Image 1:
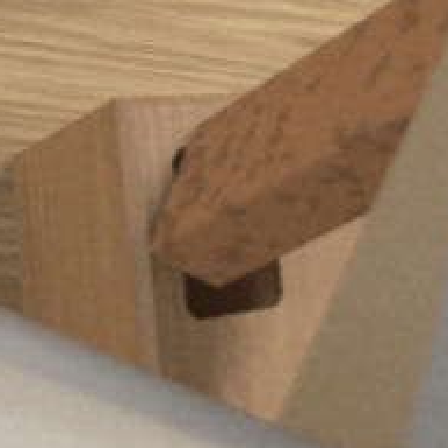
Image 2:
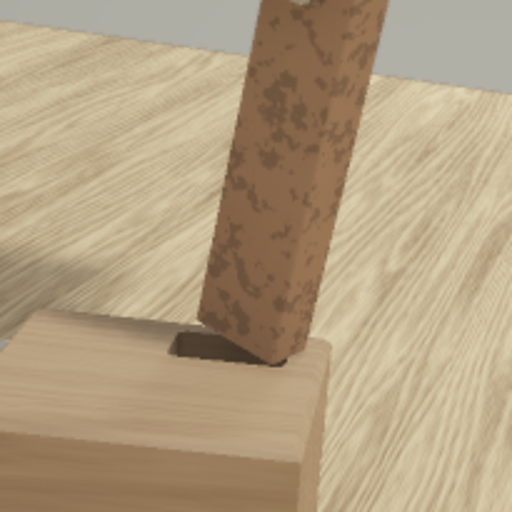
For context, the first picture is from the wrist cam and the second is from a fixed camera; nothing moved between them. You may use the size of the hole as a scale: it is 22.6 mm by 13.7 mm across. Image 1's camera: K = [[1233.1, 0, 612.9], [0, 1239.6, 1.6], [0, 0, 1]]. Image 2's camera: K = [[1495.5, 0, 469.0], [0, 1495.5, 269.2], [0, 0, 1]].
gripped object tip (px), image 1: (209, 203)
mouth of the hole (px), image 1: (228, 228)
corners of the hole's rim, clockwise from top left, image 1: (170, 147), (266, 141), (284, 306), (187, 322)
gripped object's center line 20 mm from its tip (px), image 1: (297, 153)
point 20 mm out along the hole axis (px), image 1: (300, 205)
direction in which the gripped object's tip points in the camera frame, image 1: [-0.72, 0.40, 0.57]
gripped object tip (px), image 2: (250, 333)
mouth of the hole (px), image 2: (230, 348)
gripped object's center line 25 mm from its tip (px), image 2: (275, 220)
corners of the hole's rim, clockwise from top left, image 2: (179, 330), (293, 342), (284, 368), (165, 355)
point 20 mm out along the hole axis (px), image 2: (237, 250)
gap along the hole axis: 0.0023 m
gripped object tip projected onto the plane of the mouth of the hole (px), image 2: (250, 344)
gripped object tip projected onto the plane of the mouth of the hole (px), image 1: (202, 206)
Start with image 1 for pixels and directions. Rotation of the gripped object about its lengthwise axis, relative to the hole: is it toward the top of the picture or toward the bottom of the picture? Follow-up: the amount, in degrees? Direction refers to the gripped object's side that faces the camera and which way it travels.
up, 31°
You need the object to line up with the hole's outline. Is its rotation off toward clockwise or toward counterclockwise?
It's off toward clockwise.
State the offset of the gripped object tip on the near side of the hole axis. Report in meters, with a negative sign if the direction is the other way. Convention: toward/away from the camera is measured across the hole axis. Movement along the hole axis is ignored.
0.0026
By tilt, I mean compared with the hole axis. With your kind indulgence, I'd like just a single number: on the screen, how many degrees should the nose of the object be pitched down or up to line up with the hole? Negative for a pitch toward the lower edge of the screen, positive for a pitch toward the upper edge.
+6°
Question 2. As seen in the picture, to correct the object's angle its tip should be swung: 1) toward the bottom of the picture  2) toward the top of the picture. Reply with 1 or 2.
2
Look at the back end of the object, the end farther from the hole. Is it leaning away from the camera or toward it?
Away
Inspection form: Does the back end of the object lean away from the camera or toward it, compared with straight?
The back end leans 10° away from the camera.
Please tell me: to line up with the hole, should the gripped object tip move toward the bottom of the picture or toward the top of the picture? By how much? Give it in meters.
down, 0.0039 m
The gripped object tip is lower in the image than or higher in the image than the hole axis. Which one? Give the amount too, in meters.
higher, 0.0039 m
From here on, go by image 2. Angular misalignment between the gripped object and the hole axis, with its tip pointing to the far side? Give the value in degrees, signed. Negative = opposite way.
9
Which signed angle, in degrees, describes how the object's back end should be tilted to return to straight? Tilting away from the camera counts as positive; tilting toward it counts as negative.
+9°
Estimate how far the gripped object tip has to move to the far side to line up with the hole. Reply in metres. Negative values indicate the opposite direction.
-0.0029
